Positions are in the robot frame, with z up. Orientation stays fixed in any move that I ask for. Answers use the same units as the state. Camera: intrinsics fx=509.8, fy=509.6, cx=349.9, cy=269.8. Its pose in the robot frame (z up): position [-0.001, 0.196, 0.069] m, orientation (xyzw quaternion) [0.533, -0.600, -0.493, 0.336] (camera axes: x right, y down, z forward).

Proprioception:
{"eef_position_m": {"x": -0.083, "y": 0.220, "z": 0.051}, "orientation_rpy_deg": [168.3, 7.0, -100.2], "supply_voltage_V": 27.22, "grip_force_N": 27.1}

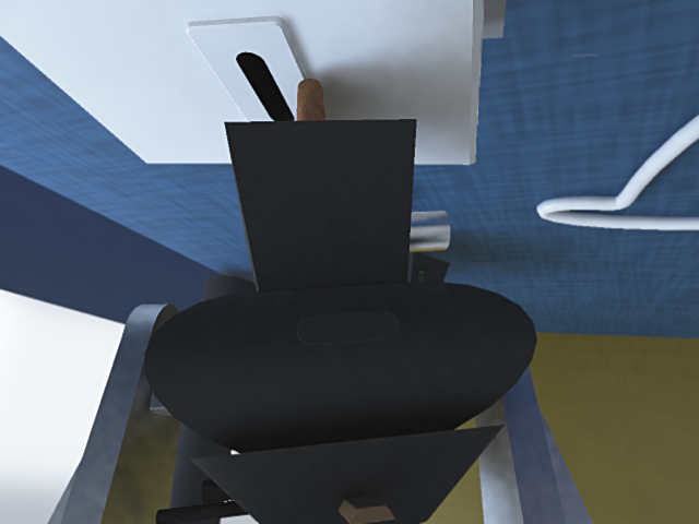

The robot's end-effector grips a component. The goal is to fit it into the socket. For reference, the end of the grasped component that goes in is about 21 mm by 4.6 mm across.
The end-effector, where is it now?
{"x": -0.083, "y": 0.220, "z": 0.051}
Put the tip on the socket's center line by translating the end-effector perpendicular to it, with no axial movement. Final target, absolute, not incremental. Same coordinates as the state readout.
{"x": -0.078, "y": 0.227, "z": 0.051}
